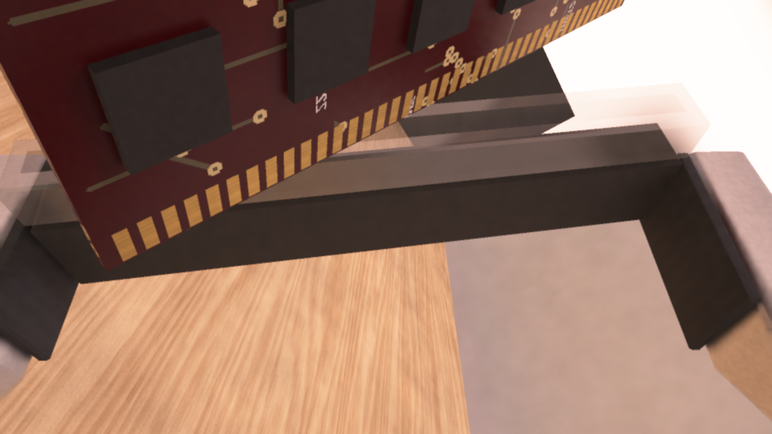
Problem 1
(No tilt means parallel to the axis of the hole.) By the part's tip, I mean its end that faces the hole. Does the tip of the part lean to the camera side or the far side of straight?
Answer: It leans to the camera side, by 4°.
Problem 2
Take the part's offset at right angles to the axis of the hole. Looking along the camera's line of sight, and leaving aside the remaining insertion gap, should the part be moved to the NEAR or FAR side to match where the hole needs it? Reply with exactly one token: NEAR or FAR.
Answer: NEAR
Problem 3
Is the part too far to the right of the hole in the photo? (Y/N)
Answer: Y
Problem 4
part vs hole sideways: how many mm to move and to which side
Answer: 8.7 mm, left
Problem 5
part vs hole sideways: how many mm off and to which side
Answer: 8.7 mm, right
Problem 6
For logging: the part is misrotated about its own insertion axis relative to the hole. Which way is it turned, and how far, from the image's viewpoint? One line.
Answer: counterclockwise 34 degrees
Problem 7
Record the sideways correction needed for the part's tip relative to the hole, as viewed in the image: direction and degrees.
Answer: Right, 6°
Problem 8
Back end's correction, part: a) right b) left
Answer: b
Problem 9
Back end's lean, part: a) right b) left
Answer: a
